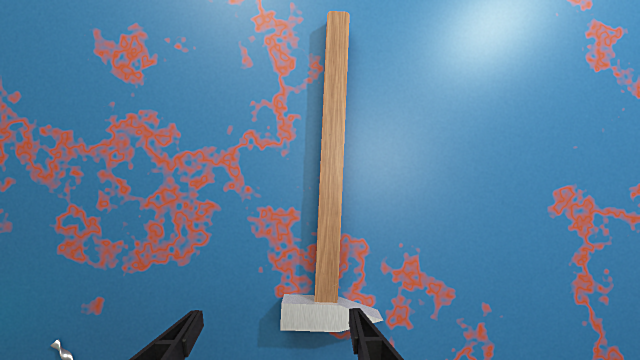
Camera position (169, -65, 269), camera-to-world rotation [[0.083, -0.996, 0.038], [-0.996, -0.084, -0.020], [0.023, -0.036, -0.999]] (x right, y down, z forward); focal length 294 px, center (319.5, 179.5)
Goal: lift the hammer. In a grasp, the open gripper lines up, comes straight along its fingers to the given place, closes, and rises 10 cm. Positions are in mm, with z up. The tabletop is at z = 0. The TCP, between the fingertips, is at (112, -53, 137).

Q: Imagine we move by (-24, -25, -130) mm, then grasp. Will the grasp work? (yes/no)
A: yes

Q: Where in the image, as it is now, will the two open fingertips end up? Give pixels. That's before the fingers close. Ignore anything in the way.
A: (283, 284) and (356, 283)

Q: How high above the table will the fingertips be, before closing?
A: 6 mm
